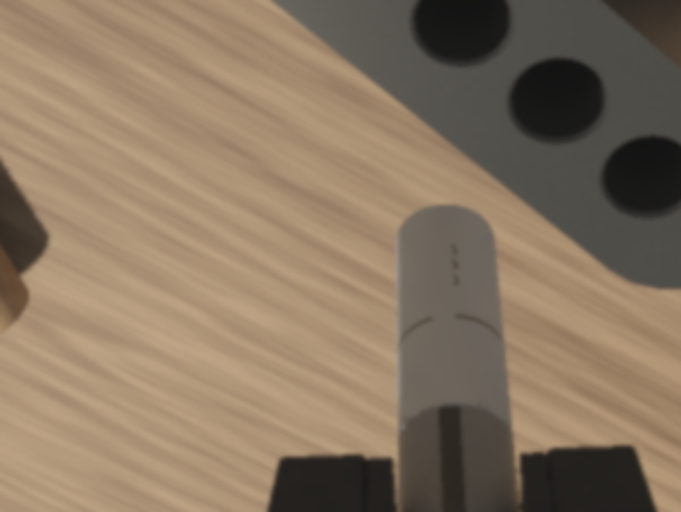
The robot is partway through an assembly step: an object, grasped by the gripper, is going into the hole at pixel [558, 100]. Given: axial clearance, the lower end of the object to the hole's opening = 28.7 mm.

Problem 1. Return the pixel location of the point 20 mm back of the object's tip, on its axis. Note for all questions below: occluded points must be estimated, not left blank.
(452, 390)

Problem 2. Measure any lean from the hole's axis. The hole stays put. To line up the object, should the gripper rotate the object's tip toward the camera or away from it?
Rotate the tip 5° away from the camera.

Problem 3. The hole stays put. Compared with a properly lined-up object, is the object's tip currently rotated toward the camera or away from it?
The tip is rotated 5° toward the camera.

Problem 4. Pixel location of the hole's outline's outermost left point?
(511, 105)

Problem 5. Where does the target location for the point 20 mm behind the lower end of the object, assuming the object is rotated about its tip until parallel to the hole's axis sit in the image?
(452, 377)

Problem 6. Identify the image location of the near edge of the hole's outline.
(554, 60)

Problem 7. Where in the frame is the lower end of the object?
(445, 239)

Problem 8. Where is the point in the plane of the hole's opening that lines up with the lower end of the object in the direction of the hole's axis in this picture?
(437, 90)

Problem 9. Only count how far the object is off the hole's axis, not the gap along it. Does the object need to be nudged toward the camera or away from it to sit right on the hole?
Away from it

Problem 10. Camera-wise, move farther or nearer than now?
Farther

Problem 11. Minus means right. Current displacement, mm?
14.7 mm

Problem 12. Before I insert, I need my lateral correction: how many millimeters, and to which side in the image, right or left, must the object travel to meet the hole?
14.7 mm, right
